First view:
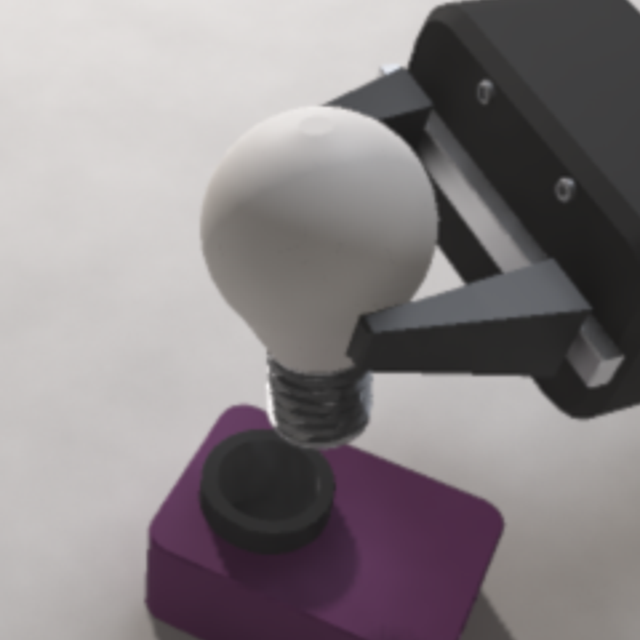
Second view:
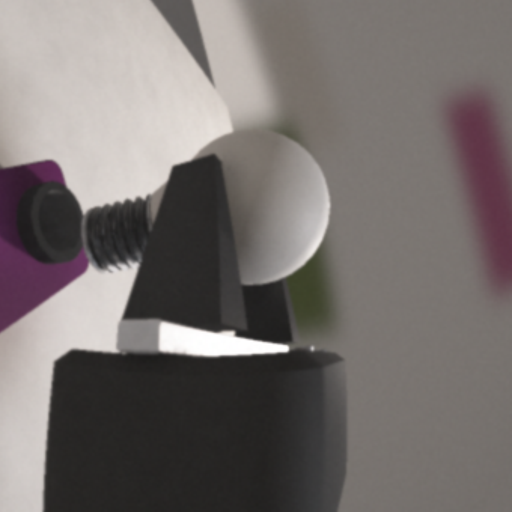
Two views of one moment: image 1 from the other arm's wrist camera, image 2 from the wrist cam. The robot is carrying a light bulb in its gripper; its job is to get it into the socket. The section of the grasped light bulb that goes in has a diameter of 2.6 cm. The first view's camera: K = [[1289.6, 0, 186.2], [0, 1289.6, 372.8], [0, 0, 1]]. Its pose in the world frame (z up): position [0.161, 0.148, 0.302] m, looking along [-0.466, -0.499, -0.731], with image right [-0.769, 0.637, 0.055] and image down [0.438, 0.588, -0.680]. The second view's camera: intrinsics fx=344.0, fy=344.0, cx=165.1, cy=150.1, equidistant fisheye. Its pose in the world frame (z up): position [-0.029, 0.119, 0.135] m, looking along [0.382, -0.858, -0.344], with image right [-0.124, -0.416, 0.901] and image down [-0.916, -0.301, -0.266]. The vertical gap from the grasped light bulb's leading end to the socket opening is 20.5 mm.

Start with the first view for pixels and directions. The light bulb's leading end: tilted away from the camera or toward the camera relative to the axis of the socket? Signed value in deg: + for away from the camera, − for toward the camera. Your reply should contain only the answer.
-4
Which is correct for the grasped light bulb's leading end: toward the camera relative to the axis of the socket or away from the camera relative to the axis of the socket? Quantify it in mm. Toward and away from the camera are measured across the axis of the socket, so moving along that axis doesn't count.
away, 6.6 mm
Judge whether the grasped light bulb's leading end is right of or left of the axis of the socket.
right
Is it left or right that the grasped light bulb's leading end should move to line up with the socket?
left
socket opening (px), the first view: (268, 479)
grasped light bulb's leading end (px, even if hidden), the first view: (320, 415)
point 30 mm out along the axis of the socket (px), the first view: (281, 401)
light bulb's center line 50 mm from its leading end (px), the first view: (318, 253)
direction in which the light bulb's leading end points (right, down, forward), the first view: [0.08, 0.74, 0.66]
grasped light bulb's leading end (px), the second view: (97, 240)
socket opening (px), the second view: (60, 221)
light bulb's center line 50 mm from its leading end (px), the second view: (231, 212)
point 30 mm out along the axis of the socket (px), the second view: (121, 208)
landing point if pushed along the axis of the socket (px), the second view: (56, 247)
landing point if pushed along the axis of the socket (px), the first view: (309, 466)
